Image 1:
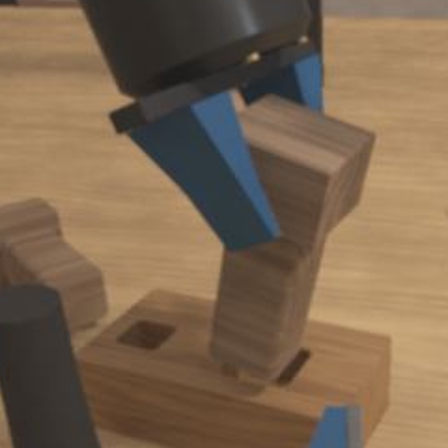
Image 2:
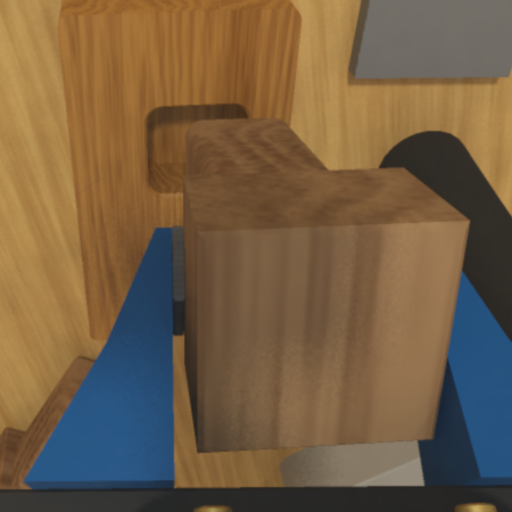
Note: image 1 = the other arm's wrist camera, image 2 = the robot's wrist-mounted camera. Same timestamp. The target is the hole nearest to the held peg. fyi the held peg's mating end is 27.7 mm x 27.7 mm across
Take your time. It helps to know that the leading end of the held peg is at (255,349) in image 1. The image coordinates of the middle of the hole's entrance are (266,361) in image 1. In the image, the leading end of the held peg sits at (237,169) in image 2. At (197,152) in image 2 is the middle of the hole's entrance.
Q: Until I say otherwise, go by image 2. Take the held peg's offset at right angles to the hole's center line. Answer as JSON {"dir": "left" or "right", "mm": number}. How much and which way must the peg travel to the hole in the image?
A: {"dir": "left", "mm": 9}
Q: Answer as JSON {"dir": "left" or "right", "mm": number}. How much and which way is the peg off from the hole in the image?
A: {"dir": "right", "mm": 9}
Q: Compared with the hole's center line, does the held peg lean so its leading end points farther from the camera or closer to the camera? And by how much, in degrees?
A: 13° farther
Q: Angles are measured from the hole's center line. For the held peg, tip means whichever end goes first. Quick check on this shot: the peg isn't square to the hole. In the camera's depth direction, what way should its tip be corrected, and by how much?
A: Toward the camera, 13°
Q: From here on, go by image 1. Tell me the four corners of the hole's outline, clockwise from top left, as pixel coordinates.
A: (250,336), (313,350), (284,388), (216,372)
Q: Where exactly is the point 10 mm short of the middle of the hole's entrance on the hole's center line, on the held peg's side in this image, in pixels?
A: (264,339)
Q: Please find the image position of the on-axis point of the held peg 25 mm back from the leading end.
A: (265,293)
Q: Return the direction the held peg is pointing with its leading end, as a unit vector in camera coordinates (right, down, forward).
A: [-0.20, 0.75, 0.63]
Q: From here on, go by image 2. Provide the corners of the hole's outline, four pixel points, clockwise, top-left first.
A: (146,109), (249,105), (243,191), (149,195)
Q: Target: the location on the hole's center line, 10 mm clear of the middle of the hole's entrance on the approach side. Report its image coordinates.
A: (201,170)
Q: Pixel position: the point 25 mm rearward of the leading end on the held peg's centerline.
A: (253,203)
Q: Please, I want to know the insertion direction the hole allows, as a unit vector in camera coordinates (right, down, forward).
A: [-0.08, -0.58, 0.81]
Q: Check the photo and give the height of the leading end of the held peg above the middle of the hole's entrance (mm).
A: 11
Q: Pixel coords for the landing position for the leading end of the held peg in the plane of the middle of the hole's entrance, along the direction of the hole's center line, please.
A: (230,149)
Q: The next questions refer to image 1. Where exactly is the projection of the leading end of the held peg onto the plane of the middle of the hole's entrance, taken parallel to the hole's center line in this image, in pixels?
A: (256,374)
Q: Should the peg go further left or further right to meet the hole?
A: right
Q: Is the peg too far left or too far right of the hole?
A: left
